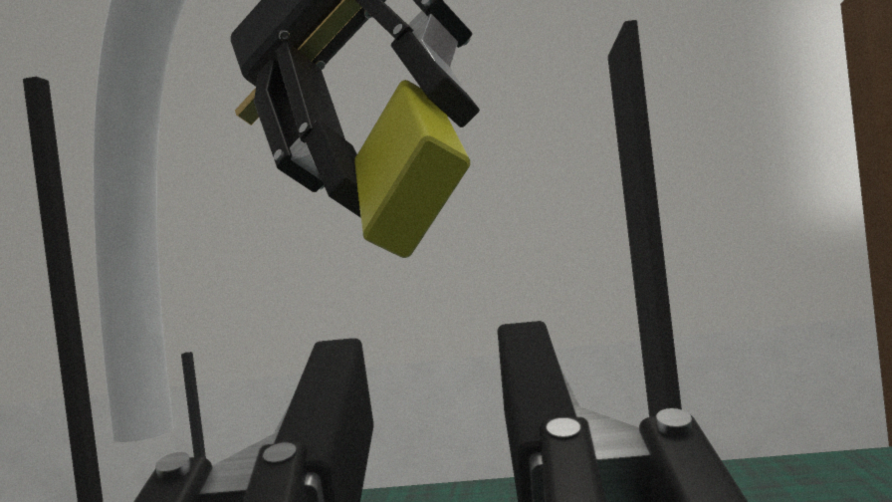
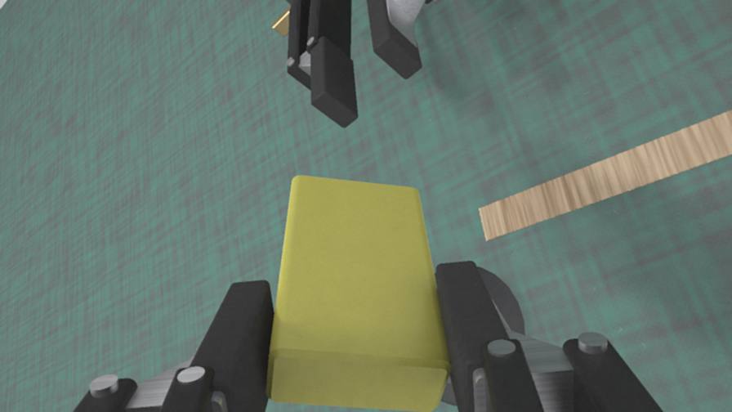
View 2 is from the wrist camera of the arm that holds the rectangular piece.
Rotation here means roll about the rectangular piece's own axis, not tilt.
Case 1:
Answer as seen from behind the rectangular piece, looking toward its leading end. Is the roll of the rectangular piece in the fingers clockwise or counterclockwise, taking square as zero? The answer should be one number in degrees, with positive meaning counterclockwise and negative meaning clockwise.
-14

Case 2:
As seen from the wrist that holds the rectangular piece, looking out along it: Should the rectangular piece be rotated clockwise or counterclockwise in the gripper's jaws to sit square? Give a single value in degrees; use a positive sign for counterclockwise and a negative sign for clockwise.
14
